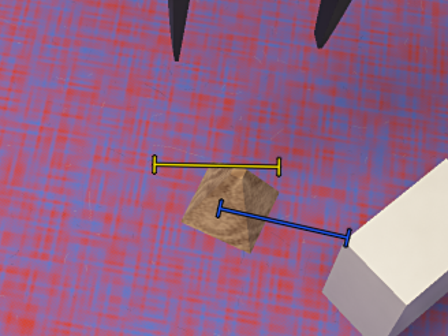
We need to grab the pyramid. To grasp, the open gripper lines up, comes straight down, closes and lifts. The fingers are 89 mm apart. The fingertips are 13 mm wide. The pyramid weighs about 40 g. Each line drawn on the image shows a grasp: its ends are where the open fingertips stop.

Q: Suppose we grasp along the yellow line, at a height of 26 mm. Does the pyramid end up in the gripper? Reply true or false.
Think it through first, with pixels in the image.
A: Open fingertips: [154, 164] and [278, 166]
Way in: clear.
The fingers overlap it by 16 mm from their tips.
They meet a corner or a slope.
That's too steep for friction to hold.
Answer: false
